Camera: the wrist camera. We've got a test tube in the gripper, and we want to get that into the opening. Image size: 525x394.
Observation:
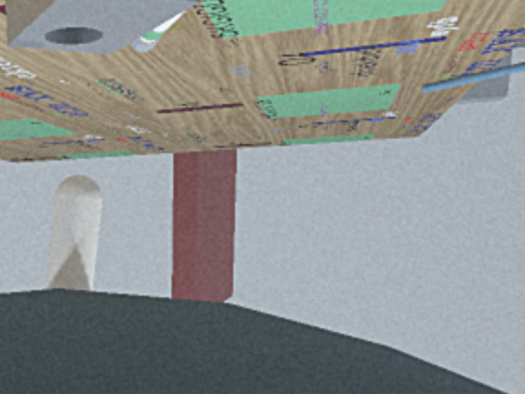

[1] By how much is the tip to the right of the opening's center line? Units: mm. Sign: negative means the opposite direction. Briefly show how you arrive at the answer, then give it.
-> Tip at [80, 175], opening at [73, 36]
Gap along the axis ≈ 29.5 mm
Pushed straight in, it lands at [78, 35]
Its miss has a component of 5.1 px to the right
Scale that way ≈ 4.56 px/mm
Offset = 5.1 / 4.56 = 1.1 mm
So: 1.1

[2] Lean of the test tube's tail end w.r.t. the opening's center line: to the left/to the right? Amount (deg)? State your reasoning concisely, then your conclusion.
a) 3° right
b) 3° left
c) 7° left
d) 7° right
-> Tip at [80, 175]
20 mm back along its center line: [71, 263]
If it were straight, that would be at [82, 263]
The difference has a component of 10.5 px to the left
At about 4.27 px/mm, that's 10.5 / 4.27 = 2.5 mm
Its tail end leans asin(2.5 / 20) = 7° that way, so its tip points to the right
So: c
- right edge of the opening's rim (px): [103, 35]
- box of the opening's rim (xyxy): [44, 27, 103, 44]
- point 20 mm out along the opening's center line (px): [75, 131]
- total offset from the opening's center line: 1.1 mm
